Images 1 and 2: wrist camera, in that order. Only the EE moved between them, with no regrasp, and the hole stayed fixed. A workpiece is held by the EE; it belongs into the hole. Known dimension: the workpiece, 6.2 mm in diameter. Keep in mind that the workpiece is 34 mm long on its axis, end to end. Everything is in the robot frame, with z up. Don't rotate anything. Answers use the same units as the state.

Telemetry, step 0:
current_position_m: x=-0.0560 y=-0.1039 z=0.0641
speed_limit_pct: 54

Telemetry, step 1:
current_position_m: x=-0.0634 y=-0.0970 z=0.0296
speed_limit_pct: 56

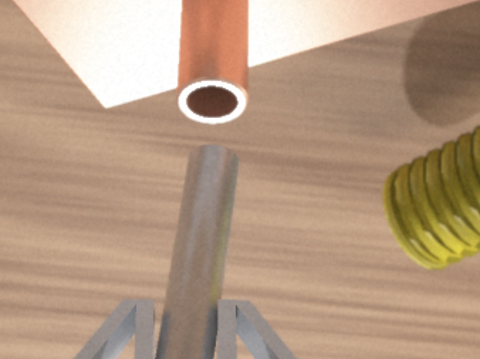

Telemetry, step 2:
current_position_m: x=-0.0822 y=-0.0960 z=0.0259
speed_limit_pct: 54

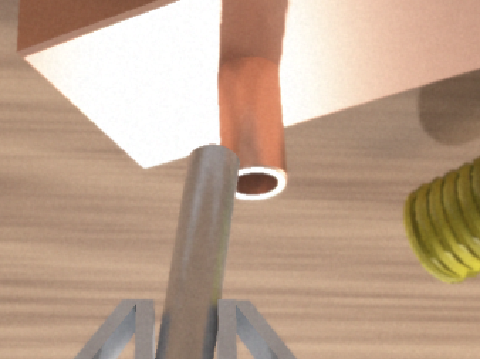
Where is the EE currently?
x=-0.0822 y=-0.0960 z=0.0259
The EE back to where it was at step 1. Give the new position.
x=-0.0634 y=-0.0970 z=0.0296
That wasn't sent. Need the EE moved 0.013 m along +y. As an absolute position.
x=-0.0822 y=-0.0830 z=0.0259
